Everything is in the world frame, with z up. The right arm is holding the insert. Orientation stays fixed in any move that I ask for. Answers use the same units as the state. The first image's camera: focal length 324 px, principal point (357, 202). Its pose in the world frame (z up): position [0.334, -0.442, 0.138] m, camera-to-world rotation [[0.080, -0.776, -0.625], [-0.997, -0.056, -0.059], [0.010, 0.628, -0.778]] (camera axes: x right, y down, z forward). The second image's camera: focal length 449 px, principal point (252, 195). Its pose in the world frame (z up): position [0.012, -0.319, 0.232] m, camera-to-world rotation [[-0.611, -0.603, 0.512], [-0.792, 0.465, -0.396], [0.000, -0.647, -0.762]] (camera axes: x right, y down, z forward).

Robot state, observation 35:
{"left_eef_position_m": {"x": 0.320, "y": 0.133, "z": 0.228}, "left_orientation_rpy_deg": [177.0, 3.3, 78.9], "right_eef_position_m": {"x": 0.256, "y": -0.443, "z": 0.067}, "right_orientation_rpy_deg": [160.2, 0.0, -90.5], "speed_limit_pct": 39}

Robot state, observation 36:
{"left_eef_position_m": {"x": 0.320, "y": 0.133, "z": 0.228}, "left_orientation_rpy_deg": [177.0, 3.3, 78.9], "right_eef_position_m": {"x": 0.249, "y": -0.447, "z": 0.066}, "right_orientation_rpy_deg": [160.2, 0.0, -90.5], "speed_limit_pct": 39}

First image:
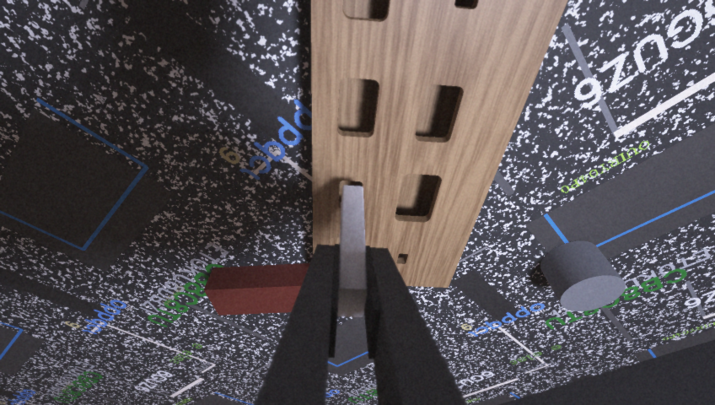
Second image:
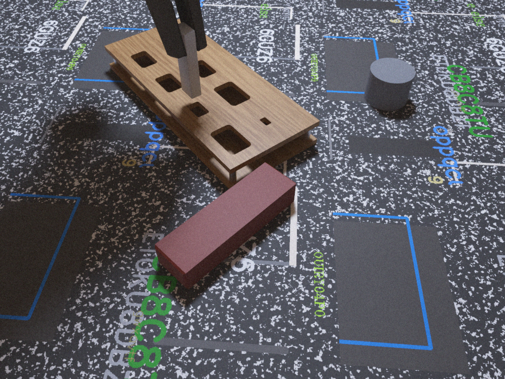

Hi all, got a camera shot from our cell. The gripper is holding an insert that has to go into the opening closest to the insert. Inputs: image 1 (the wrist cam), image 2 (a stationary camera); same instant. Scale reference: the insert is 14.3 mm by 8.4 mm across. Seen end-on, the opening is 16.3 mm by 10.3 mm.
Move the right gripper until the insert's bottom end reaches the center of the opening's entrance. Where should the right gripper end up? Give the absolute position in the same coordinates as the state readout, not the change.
{"x": 0.242, "y": -0.447, "z": 0.055}
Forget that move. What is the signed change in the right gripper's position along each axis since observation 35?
{"x": -0.007, "y": -0.004, "z": -0.001}
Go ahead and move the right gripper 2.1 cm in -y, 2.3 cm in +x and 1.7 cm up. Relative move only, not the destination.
{"x": 0.023, "y": -0.021, "z": 0.017}
